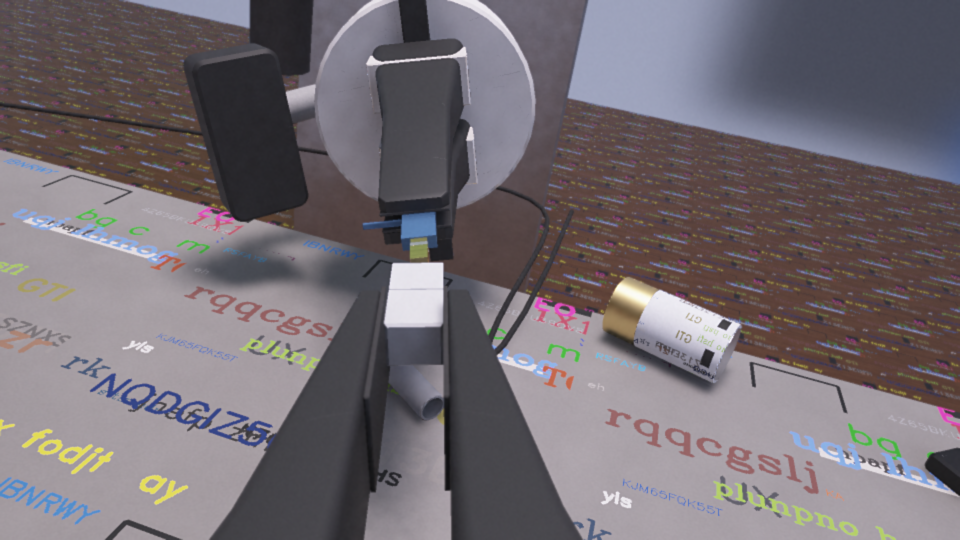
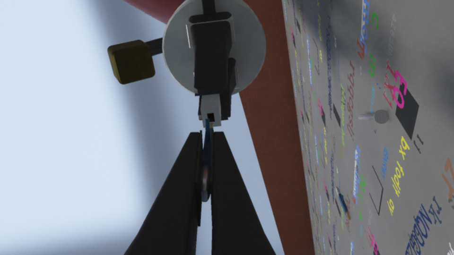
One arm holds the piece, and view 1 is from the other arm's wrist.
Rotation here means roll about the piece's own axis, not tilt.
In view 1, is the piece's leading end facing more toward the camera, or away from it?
Toward
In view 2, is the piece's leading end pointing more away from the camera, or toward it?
Away
